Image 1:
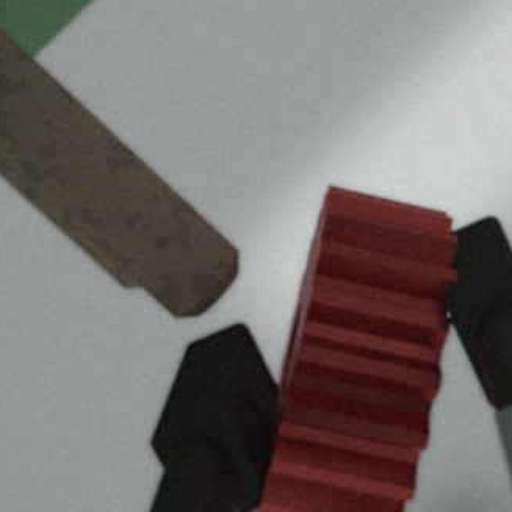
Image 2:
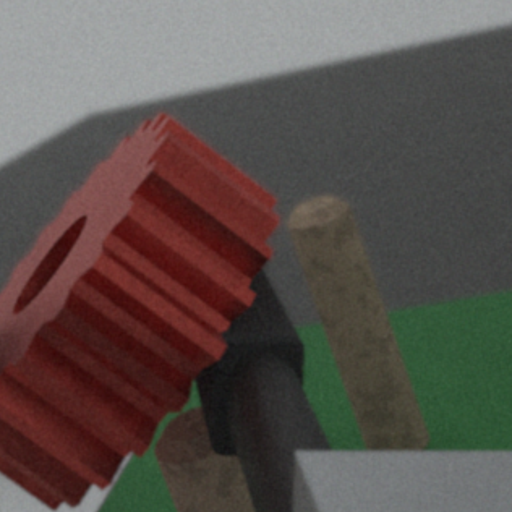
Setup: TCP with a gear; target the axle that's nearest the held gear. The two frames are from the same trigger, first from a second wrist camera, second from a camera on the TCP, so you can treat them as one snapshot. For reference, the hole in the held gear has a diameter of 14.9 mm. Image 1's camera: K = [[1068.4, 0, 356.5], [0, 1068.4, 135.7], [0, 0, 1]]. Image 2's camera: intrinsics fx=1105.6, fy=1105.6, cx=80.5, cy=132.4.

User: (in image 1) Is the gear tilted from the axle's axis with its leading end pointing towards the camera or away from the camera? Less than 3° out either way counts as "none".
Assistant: away

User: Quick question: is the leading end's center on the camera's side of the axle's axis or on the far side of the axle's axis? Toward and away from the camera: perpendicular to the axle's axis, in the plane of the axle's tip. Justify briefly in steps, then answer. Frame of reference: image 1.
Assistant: Image 1: leading end at (288, 356), axle at (218, 293)
Image 2: leading end at (155, 342), axle at (193, 422)
Let g be the gap along the axis, d the offset away from image 1's camera, and s the offset downward in image 1
s ≈ -0.2 mm
In image 1 it looks 12.4 mm out along the axis: 0.99 g - 0.16 d = 12.4
In image 2 it looks 10.4 mm out along the axis: 0.9 g + 0.39 d - 0.17 s = 10.4
Solving: g = 12.3 mm, d = -1.7 mm
So: camera's side
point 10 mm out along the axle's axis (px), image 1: (273, 344)
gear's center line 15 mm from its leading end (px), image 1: (399, 381)
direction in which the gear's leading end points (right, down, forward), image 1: [-0.97, -0.23, -0.06]
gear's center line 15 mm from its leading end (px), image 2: (58, 270)
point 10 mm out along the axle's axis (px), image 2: (166, 352)
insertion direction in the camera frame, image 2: [0.35, 0.92, 0.17]
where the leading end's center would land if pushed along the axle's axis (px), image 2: (188, 430)
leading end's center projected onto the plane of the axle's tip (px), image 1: (220, 294)

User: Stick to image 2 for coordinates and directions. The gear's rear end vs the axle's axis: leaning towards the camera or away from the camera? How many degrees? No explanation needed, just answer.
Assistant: away, 3°

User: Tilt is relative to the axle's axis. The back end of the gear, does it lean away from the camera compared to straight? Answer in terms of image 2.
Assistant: Yes
